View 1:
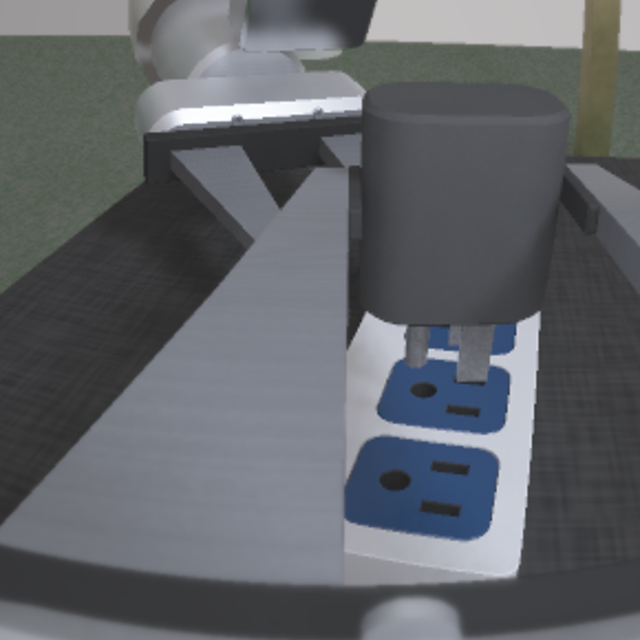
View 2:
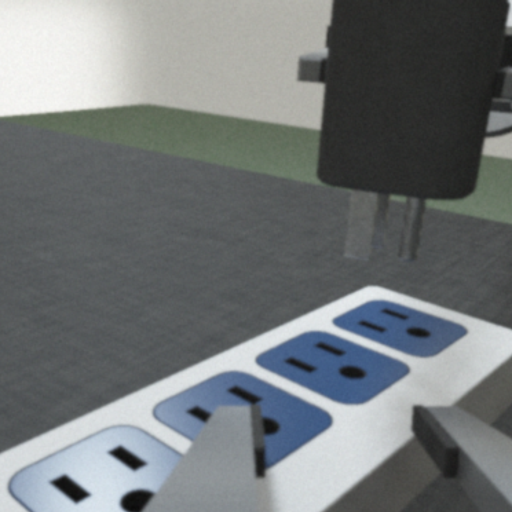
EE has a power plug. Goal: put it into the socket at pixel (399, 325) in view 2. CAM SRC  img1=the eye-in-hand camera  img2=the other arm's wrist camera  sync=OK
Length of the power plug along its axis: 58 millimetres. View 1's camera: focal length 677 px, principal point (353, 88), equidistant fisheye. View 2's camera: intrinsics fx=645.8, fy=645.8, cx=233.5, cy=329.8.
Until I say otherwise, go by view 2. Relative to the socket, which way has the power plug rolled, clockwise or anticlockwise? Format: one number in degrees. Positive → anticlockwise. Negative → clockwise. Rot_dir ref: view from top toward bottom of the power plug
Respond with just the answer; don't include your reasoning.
+15
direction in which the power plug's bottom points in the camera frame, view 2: [-0.04, 0.92, 0.40]
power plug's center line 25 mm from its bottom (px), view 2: (398, 154)
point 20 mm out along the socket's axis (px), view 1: (427, 417)
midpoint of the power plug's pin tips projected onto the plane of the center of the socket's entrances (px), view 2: (370, 339)
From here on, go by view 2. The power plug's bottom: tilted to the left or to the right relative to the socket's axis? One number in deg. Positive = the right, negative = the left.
+1
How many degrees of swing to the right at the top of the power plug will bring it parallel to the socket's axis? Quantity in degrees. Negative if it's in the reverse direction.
+1
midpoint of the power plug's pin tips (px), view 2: (384, 255)
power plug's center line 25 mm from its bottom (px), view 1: (453, 262)
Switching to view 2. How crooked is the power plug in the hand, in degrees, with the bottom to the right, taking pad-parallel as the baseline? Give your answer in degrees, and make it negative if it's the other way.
+1
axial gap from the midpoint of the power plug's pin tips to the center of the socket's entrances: 24 mm
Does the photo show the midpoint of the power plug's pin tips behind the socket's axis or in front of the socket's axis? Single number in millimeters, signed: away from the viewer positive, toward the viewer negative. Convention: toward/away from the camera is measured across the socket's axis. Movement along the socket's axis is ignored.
-12
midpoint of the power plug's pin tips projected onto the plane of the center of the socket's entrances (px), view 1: (436, 442)
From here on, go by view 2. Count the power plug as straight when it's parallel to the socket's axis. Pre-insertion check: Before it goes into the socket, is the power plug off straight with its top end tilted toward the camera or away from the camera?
Its top end is tilted 2° away from the camera.
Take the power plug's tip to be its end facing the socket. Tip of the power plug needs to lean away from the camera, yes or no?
Yes
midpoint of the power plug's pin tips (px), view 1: (442, 362)
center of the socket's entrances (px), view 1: (421, 484)
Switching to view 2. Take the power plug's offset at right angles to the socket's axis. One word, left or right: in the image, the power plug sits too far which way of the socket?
left
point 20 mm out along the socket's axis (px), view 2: (411, 258)
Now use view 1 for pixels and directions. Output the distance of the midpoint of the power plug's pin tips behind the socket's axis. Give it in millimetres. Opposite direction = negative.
+14
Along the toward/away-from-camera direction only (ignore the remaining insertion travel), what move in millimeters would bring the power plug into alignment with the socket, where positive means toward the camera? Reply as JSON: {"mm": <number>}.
{"mm": 14}
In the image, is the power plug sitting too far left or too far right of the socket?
Right
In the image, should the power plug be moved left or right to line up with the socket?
Left
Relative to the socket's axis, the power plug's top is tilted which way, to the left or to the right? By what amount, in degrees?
2° right
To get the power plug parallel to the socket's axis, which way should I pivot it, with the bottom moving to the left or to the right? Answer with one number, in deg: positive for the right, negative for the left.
+2
